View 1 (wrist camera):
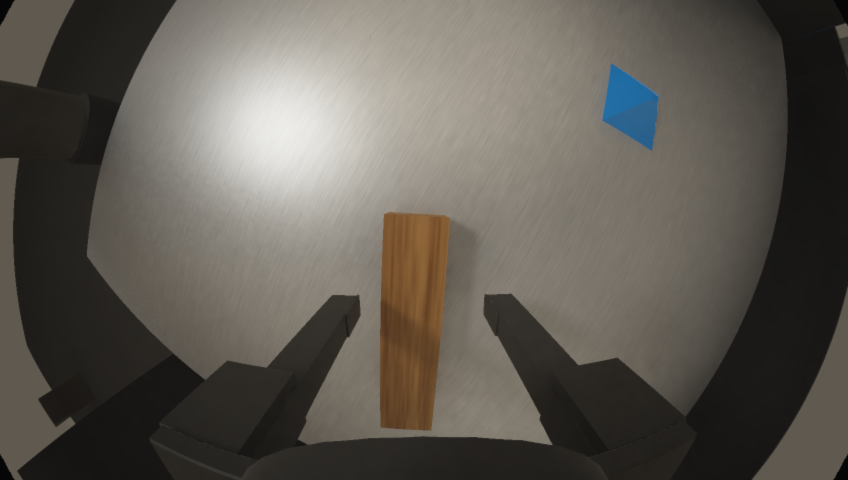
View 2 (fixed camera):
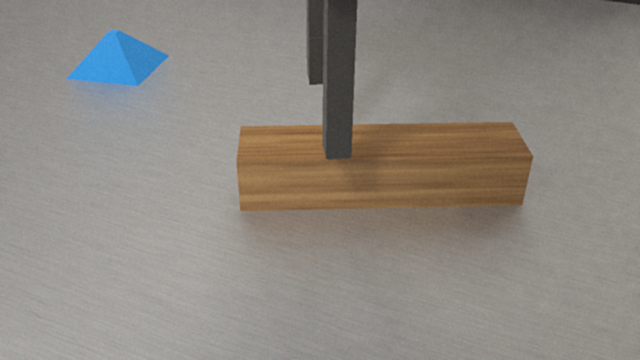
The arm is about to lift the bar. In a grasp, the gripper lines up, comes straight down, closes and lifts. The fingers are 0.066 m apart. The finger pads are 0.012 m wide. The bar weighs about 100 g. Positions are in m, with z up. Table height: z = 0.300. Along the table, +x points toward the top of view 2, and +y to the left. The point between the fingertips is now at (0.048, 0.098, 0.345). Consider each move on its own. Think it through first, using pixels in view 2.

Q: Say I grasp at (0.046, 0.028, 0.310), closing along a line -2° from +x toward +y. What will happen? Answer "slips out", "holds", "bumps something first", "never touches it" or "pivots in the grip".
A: Open fingertips: (462, 208) and (446, 141)
Their height above the table: 0.010 m
Way in: clear.
The fingers overlap it by 0.021 m from their tips.
Width at the pads: 0.036 m
Once gripped, the pads press on it about 5° from head-on.
Weight: about 100 g
Center of mass: (380, 165), 0.041 m horizontally from the middle of where it's gripped
The pads can hold that.
Answer: holds

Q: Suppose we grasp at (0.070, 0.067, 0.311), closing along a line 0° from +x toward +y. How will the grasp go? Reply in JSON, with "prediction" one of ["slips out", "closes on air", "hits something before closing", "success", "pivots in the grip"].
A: Open fingertips: (374, 118) and (383, 178)
Their height above the table: 0.011 m
Way in: a finger hits the bar at (397, 148).
Answer: {"prediction": "hits something before closing"}

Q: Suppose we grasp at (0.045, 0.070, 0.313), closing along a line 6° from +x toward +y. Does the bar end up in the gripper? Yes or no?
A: Open fingertips: (367, 137) and (389, 203)
Their height above the table: 0.013 m
Way in: clear.
The fingers overlap it by 0.018 m from their tips.
Width at the pads: 0.036 m
Once gripped, the pads press on it head-on.
Weight: about 100 g
Center of mass: (380, 165), 0.001 m horizontally from the middle of where it's gripped
The pads can hold that.
Answer: Yes

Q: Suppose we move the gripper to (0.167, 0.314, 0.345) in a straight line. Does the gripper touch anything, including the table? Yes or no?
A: Path of the gripper's tip: (326, 112) to (2, 27)
Height above the table: 0.045 m to 0.045 m
Nothing is in the way.
Answer: No

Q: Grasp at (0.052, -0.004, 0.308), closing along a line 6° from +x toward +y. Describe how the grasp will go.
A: Open fingertips: (488, 138) and (529, 202)
Their height above the table: 0.008 m
Way in: clear.
The fingers overlap it by 0.023 m from their tips.
Width at the pads: 0.036 m
Once gripped, the pads press on it head-on.
Weight: about 100 g
Center of mass: (380, 165), 0.073 m horizontally from the middle of where it's gripped
The pads can hold that.
Answer: It's held firmly, and lifts cleanly.

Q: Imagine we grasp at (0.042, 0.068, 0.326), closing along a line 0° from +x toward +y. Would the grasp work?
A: Open fingertips: (377, 119) and (388, 184)
Their height above the table: 0.026 m
Way in: clear.
The fingers overlap it by 0.005 m from their tips.
Width at the pads: 0.036 m
Once gripped, the pads press on it head-on.
Weight: about 100 g
Center of mass: (380, 165), 0.001 m horizontally from the middle of where it's gripped
The pads can hold that.
Answer: Yes
